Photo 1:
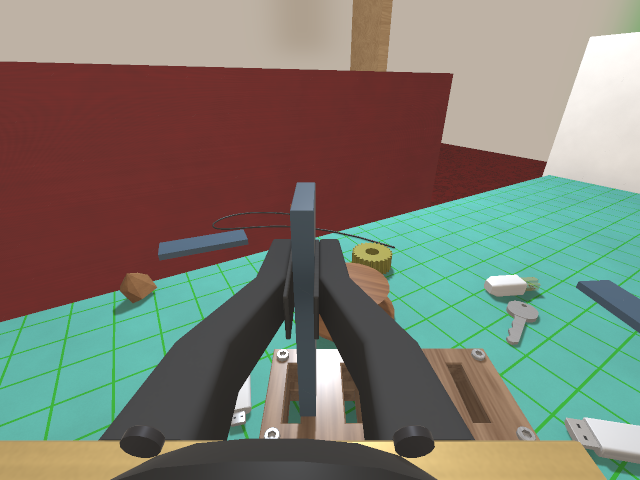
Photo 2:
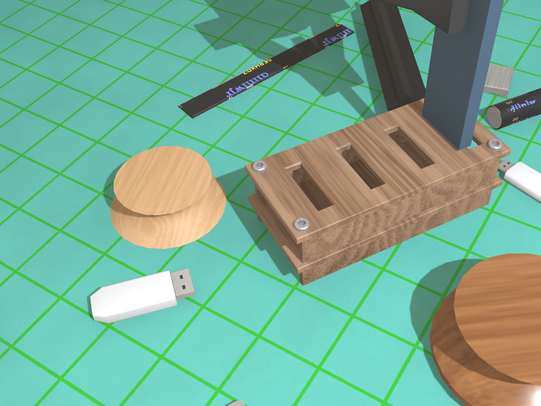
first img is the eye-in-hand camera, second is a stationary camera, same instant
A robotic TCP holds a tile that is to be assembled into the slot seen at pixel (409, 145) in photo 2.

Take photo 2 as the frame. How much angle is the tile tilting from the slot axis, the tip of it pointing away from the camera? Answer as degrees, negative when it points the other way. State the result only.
0
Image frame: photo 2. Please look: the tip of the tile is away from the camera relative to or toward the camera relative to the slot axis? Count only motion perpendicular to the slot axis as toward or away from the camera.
Away
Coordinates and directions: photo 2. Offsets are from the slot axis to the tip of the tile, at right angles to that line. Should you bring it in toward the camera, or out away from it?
In toward the camera
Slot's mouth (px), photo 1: (351, 390)
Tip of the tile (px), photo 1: (309, 386)
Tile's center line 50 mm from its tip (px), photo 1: (306, 302)
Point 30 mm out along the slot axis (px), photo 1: (355, 344)
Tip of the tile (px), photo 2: (445, 130)
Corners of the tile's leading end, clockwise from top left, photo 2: (421, 115), (433, 110), (470, 146), (458, 150)
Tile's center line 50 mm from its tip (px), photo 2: (462, 43)
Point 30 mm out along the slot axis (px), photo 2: (416, 96)
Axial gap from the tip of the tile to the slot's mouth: 2 mm
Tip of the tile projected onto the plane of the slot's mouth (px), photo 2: (445, 132)
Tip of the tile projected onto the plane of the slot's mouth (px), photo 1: (309, 388)
